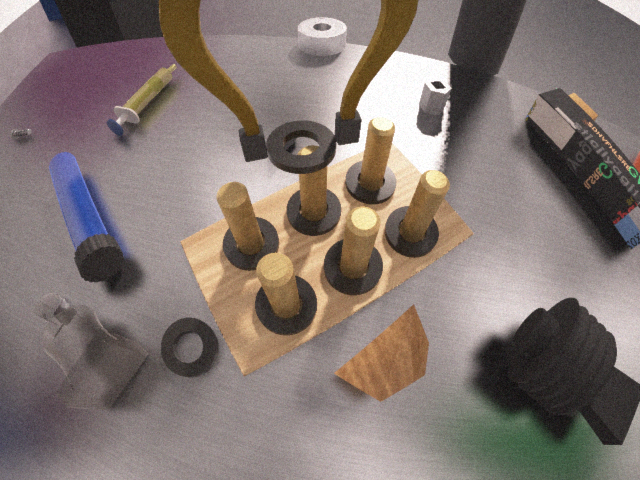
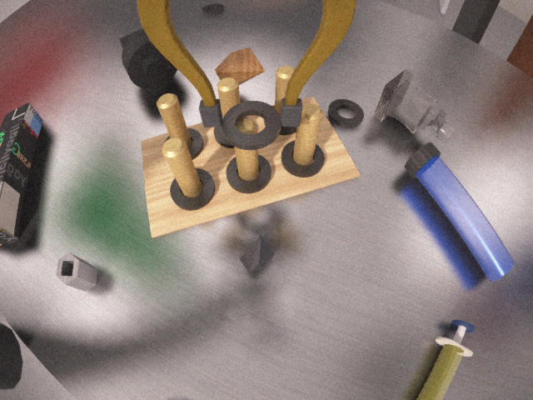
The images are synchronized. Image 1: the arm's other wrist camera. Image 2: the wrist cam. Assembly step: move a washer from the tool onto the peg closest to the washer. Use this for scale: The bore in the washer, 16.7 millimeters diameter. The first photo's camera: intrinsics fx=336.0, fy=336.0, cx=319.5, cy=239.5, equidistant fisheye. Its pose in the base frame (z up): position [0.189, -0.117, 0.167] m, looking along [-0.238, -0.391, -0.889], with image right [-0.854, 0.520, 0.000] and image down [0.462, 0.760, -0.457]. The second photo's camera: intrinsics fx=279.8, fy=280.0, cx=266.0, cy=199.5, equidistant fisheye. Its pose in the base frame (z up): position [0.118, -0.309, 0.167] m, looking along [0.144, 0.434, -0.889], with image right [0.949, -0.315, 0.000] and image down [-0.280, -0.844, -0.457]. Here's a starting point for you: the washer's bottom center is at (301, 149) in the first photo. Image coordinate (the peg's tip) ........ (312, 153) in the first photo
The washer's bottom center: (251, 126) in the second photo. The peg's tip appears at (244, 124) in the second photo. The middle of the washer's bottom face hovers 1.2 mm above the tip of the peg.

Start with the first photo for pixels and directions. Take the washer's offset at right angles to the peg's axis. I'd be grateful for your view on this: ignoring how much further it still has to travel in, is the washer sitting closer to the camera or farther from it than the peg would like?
farther

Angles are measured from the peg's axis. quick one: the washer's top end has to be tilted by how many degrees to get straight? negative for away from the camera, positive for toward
+3.6°

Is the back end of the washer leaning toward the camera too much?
No

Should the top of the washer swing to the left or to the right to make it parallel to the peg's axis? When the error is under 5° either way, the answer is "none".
none

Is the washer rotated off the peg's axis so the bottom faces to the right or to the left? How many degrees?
1.2° left

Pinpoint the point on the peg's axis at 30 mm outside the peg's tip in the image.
(310, 102)

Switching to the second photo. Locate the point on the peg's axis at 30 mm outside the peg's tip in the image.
(240, 82)

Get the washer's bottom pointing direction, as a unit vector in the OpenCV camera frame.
[0.03, 0.40, 0.91]

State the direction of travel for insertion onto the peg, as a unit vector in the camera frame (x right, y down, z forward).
[0.00, 0.46, 0.89]

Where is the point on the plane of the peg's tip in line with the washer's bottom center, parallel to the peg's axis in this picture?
(251, 128)

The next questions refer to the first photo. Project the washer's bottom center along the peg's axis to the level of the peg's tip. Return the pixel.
(301, 150)

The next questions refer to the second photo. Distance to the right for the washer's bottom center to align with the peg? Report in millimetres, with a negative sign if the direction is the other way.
-4

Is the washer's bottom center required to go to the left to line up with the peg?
yes
